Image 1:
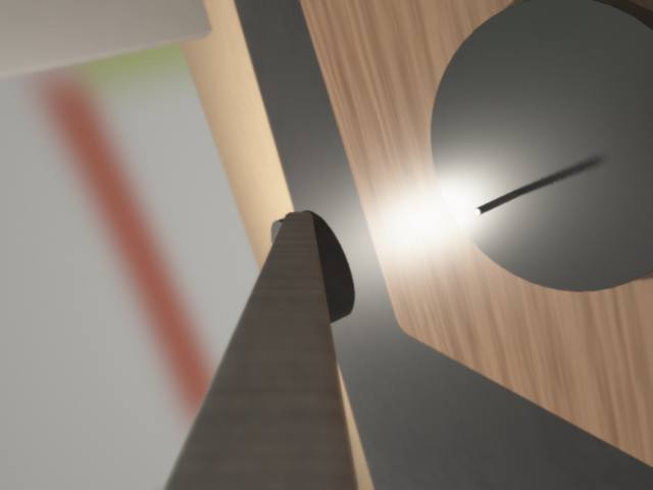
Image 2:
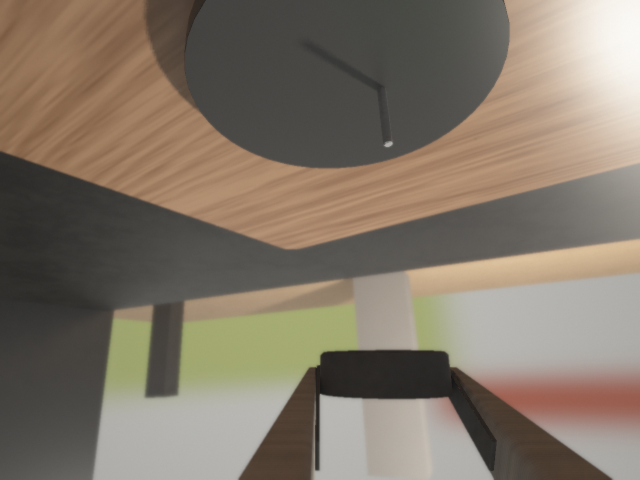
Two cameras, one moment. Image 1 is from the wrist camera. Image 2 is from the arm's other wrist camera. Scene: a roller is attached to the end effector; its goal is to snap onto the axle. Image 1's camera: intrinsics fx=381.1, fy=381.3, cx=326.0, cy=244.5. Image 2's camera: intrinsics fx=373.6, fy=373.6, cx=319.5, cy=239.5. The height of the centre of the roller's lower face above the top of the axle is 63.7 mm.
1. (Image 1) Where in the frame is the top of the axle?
[477, 211]
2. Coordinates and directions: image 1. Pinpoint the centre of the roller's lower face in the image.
[325, 262]
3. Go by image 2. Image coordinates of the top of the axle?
[388, 145]
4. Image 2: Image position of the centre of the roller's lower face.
[382, 351]
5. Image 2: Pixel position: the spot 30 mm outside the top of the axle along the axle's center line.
[398, 232]
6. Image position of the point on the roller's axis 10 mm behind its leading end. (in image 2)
[384, 391]
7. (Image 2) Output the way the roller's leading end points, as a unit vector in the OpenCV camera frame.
[0.00, -0.95, 0.32]
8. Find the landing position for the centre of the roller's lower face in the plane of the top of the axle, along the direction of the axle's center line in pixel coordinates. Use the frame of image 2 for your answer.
[363, 147]
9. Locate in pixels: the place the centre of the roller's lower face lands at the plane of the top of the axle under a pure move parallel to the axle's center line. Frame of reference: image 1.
[480, 193]
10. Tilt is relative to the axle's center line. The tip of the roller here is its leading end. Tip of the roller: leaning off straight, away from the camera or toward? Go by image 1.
Away
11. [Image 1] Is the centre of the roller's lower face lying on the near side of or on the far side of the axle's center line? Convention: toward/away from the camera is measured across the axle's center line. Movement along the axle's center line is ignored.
near side
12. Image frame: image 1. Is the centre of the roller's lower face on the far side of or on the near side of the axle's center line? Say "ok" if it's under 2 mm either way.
near side
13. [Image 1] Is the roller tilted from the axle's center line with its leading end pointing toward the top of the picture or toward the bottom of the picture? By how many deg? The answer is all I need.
down, 2°
